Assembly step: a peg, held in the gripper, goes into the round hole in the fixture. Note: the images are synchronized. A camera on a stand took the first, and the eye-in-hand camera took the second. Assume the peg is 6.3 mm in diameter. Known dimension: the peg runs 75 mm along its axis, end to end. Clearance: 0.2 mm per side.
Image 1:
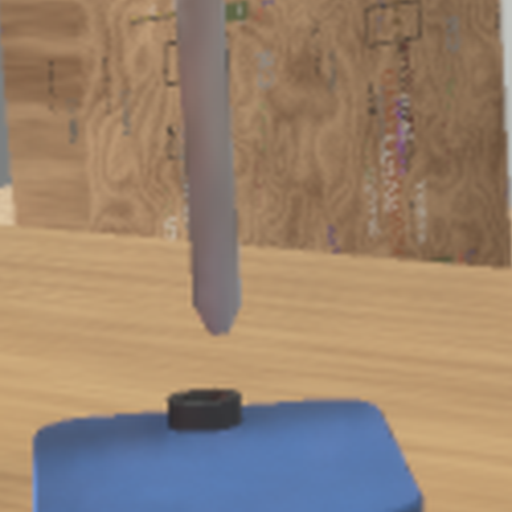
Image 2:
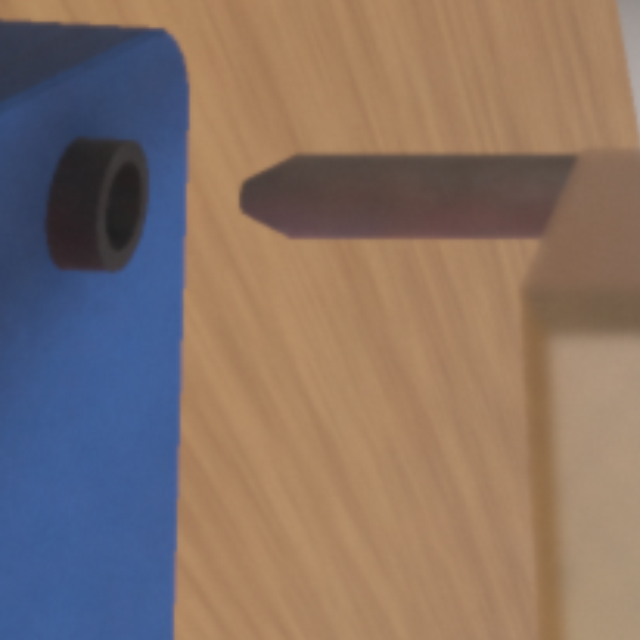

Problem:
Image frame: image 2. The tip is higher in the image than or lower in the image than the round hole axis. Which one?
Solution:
higher
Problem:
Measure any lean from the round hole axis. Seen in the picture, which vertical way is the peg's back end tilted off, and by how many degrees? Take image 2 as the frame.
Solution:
Up, 3°
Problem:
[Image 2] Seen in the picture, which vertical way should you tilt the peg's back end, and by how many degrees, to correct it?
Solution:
Down, 3°
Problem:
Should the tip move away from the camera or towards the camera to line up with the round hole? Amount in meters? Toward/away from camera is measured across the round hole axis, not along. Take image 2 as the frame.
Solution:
0.0024 m towards
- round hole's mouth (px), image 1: (203, 396)
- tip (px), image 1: (219, 333)
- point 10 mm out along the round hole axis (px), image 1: (198, 321)
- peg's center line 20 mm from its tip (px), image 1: (210, 180)
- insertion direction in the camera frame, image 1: [0.05, 0.98, 0.20]
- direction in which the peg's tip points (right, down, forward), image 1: [0.05, 0.99, 0.15]
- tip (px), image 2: (245, 196)
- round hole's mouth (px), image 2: (124, 205)
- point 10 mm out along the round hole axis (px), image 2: (258, 213)
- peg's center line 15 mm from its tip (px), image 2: (444, 196)
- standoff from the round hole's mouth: 0.0081 m
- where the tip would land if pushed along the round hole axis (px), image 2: (137, 190)
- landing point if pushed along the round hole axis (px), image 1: (223, 394)
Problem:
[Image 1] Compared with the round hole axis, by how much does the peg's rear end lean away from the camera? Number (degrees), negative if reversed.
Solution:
+3
